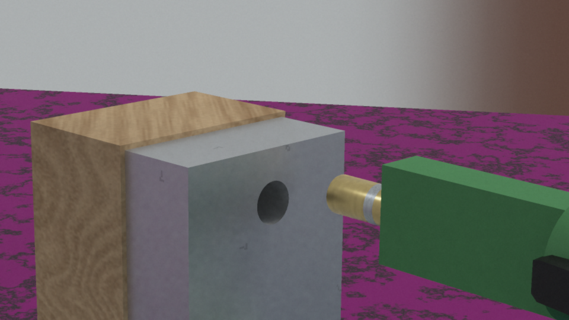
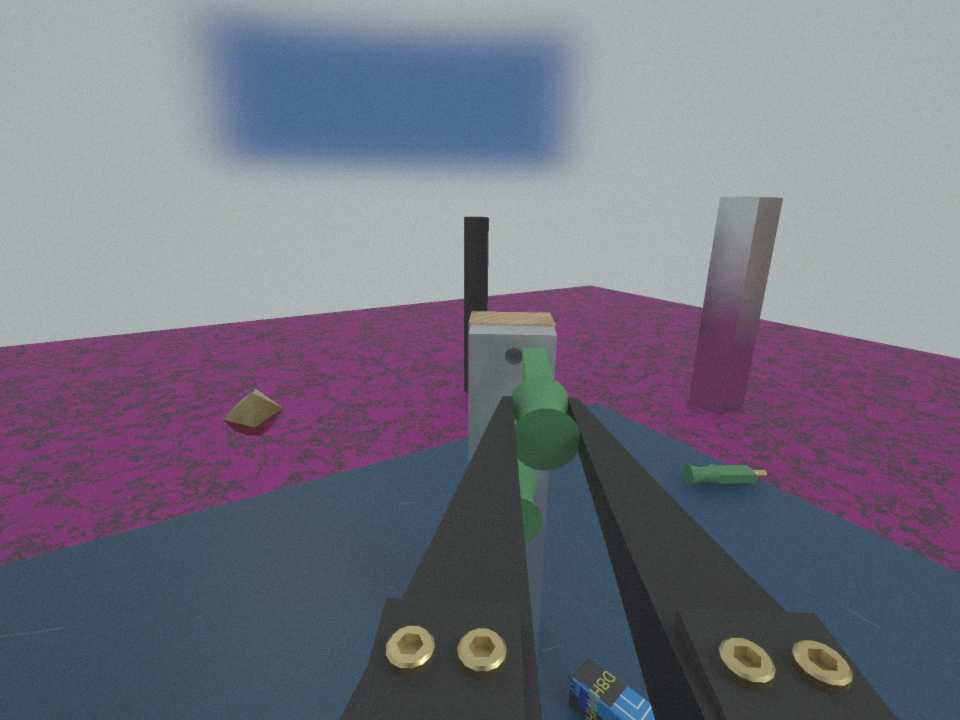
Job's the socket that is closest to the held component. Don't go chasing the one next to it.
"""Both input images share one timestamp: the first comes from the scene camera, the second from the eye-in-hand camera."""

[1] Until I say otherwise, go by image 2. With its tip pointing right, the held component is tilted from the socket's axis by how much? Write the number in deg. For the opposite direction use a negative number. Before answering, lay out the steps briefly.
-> Tip at [531, 358]
50 mm back along its center line: [540, 411]
If it were straight, that would be at [542, 410]
The difference has a component of 1.8 px left
At about 3.47 px/mm, that's 1.8 / 3.47 = 0.5 mm
Its back end leans asin(0.5 / 50) = 1° that way, so its tip points right
Final answer: 1
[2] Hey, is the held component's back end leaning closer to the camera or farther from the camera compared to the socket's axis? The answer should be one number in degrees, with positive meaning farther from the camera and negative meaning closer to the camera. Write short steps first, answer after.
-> Tip at [531, 358]
50 mm back along its center line: [540, 411]
If it were straight, that would be at [542, 410]
The difference has a component of 0.6 px farther from the camera
At about 3.16 px/mm, that's 0.6 / 3.16 = 0.2 mm
Its back end leans asin(0.2 / 50) = 0° that way
Final answer: 0
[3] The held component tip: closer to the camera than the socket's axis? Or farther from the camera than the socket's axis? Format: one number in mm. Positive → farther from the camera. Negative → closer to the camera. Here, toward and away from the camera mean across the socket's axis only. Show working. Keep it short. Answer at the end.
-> Image 2: tip at [531, 358], socket at [513, 356]
Image 1: tip at [339, 193], socket at [273, 202]
Let g be the gap along the axis, d the offset away from image 2's camera, and s the offset to the right in image 2
s ≈ 6.8 mm
In image 2 it looks 1.4 mm out along the axis: 0.3 g + 0.95 d - 0.05 s = 1.4
In image 1 it looks 9.8 mm out along the axis: 0.74 g + 0.36 d + 0.57 s = 9.8
Solving: g = 8.4 mm, d = -0.8 mm
Final answer: -0.8
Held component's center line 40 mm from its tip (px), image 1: [549, 251]
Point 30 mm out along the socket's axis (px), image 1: [419, 243]
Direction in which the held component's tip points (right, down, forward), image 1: [-0.71, -0.19, 0.68]
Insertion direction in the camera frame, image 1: [-0.72, -0.18, 0.67]
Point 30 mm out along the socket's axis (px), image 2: [516, 382]
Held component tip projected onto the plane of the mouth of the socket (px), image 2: [529, 351]
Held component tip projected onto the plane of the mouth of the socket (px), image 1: [301, 183]
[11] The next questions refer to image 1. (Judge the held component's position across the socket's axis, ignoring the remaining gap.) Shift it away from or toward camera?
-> Toward
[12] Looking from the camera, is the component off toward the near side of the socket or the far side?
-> Far side
